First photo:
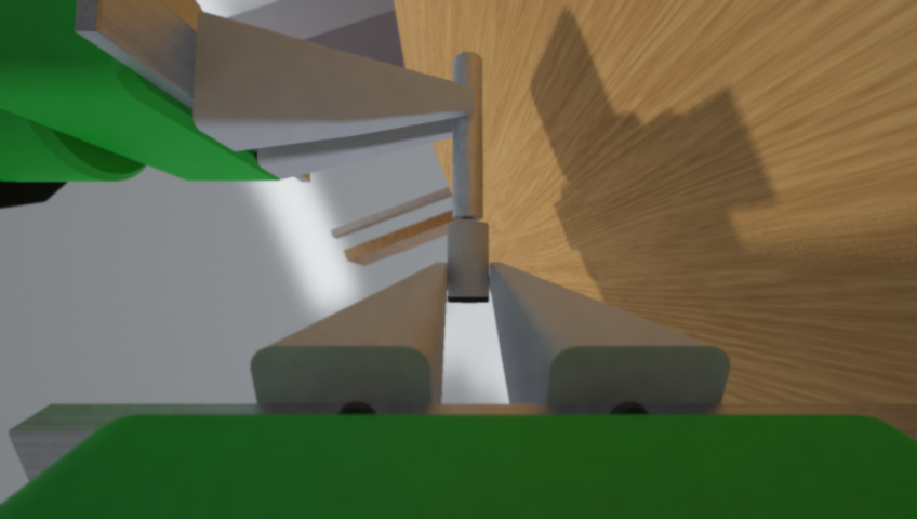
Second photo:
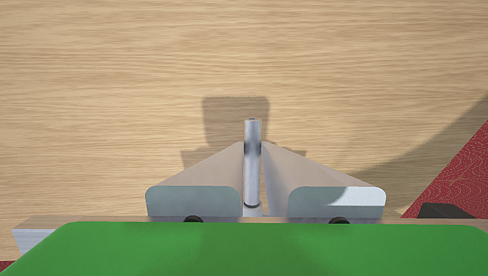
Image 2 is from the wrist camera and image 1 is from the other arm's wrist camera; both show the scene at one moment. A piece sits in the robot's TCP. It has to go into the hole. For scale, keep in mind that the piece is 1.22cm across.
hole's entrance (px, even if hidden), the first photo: [467, 224]
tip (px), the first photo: [467, 218]
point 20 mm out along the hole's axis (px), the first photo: [467, 174]
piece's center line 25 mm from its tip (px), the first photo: [467, 155]
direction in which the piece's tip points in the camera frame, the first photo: [0.00, 1.00, -0.06]
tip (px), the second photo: [251, 200]
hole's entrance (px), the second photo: [251, 203]
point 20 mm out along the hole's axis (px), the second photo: [252, 180]
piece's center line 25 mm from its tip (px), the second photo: [252, 171]
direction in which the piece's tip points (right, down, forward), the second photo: [0.00, 0.96, 0.28]
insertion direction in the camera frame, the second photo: [0.00, 0.96, 0.28]
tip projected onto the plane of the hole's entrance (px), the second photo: [251, 203]
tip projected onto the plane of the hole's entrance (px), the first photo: [467, 224]

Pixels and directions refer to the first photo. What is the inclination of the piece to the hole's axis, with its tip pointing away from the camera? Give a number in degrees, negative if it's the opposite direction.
0
